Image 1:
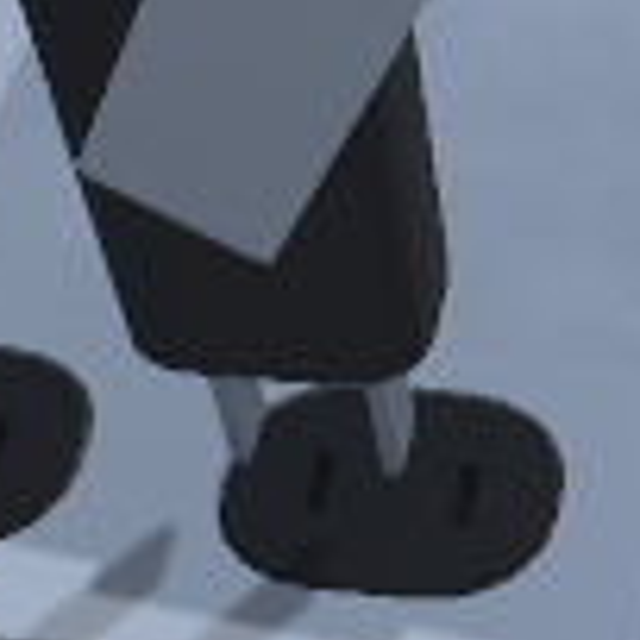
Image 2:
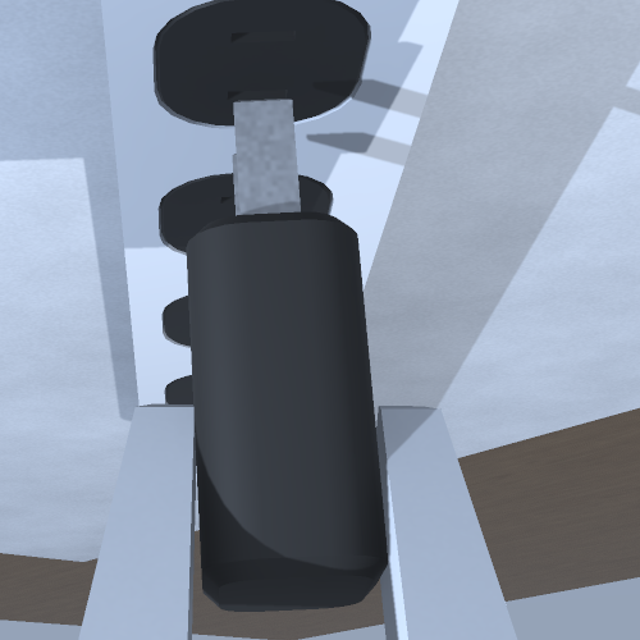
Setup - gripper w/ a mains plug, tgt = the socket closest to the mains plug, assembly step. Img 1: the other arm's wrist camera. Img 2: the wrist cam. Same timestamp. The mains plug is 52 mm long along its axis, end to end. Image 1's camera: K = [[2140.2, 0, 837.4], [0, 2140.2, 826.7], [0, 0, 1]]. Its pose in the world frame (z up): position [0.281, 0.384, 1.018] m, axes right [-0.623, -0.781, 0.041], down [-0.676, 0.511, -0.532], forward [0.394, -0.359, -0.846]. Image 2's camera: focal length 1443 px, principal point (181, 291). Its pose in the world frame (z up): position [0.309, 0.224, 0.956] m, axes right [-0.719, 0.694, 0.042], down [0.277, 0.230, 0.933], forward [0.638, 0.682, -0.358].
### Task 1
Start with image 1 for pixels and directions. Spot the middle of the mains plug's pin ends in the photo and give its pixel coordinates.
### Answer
(325, 441)
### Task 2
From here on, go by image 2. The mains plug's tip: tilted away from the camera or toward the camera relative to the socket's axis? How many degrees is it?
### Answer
0 deg
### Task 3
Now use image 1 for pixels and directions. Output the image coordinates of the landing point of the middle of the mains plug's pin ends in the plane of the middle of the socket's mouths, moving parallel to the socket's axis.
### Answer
(334, 481)
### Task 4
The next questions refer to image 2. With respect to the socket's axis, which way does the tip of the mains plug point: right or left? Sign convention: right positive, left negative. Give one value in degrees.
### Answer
0
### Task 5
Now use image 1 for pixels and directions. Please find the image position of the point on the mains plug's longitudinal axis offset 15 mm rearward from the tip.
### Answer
(294, 310)
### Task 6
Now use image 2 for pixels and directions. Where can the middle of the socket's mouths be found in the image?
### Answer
(260, 66)
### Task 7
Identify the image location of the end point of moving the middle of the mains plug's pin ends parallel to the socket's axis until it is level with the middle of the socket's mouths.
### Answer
(258, 88)
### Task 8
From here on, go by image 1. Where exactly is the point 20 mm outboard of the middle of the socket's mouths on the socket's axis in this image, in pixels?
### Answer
(356, 316)
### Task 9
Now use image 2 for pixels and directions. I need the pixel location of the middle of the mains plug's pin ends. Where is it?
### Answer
(260, 128)
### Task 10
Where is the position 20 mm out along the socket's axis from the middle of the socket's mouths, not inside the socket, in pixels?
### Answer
(271, 233)
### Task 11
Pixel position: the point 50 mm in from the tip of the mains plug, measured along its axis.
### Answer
(291, 574)
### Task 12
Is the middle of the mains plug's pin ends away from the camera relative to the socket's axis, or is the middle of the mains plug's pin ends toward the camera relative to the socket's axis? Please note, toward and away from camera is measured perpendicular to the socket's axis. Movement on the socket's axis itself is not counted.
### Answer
away
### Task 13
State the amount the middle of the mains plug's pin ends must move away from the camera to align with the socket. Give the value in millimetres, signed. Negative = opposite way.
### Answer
-4.9
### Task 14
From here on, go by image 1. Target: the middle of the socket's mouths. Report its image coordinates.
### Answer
(391, 487)
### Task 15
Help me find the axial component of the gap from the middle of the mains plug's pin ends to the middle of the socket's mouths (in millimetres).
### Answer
5.0 mm
